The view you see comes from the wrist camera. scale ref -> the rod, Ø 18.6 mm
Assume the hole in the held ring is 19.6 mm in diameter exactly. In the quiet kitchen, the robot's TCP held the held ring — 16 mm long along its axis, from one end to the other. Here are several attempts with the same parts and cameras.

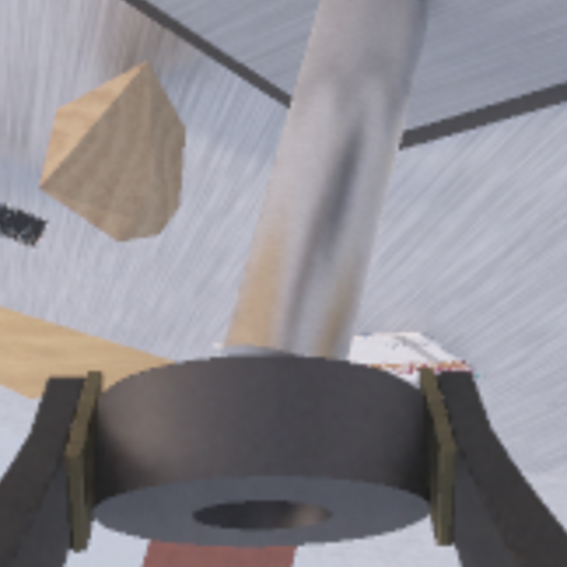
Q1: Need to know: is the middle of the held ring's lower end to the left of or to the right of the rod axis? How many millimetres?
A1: left, 1.4 mm
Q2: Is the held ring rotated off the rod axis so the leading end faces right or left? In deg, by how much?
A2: left, 15 degrees
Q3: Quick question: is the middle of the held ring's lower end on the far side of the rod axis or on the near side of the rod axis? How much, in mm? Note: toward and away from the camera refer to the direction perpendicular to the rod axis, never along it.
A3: near side, 1.7 mm
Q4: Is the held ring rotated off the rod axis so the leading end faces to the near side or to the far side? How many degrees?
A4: far side, 2 degrees

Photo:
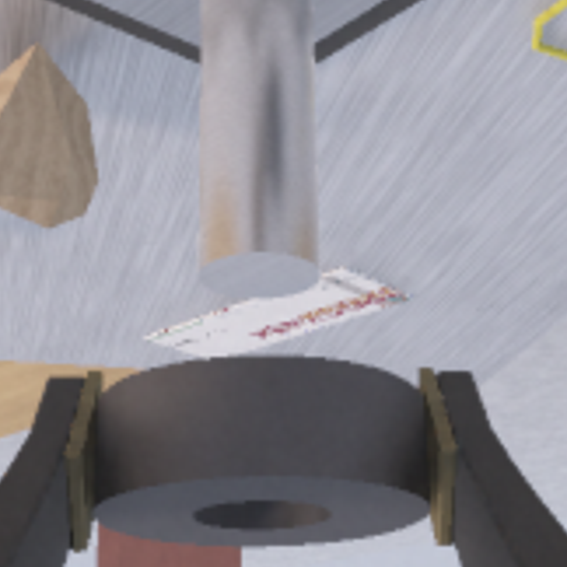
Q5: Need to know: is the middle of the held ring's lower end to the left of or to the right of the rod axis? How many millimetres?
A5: 0.0 mm
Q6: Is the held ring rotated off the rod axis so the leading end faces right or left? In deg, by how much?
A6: 0 degrees
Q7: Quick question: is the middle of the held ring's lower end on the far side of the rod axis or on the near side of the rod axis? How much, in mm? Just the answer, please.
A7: 0.0 mm
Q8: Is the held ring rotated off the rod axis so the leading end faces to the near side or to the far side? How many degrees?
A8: 0 degrees

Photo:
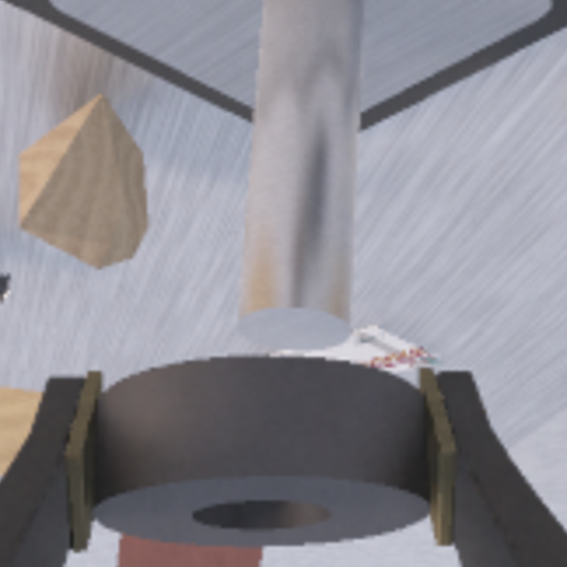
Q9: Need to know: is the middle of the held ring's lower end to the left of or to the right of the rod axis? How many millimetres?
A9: left, 4.3 mm
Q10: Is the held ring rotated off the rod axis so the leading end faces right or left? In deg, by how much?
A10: left, 5 degrees
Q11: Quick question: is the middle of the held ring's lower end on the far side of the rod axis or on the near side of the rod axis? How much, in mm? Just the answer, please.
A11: near side, 14.8 mm
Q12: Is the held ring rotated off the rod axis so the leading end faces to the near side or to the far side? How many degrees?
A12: near side, 2 degrees
